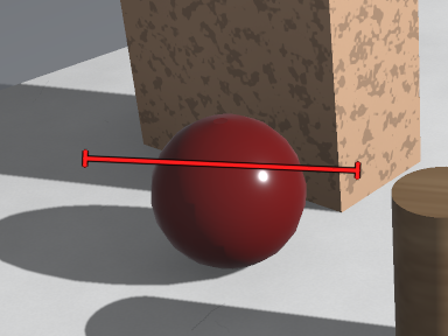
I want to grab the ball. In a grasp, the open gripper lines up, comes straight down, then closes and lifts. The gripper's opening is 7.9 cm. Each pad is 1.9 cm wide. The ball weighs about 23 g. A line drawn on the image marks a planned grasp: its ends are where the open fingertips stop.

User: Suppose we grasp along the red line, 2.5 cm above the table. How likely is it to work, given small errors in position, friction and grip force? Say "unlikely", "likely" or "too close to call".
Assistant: likely
